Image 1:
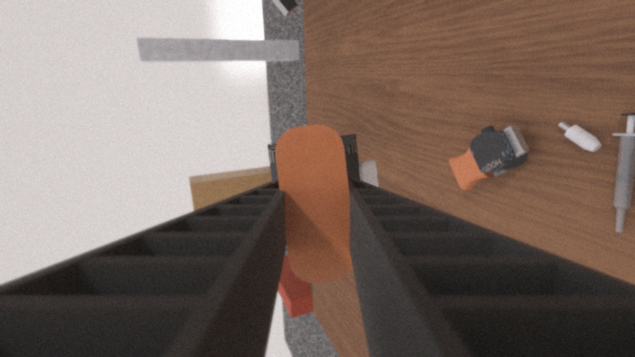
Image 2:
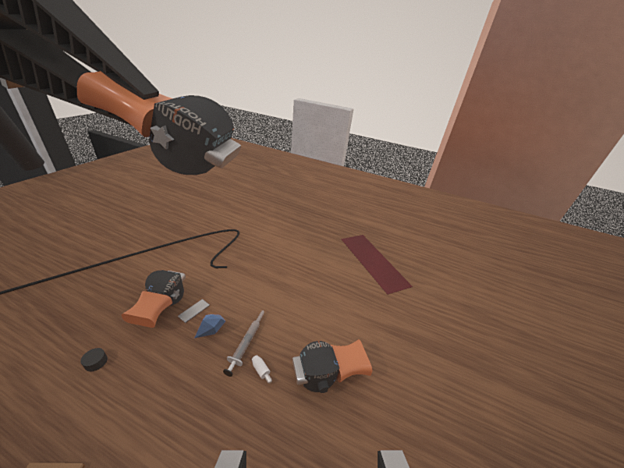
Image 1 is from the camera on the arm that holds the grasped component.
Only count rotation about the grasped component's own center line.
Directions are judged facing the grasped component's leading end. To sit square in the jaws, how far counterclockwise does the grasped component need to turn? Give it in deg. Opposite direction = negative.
7
